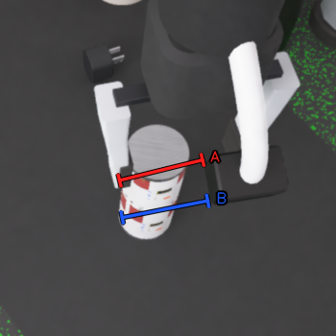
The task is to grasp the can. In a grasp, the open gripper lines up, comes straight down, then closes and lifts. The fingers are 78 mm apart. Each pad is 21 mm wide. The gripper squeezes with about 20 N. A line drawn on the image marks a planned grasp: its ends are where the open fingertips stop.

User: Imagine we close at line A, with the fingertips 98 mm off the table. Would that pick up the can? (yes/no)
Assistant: yes
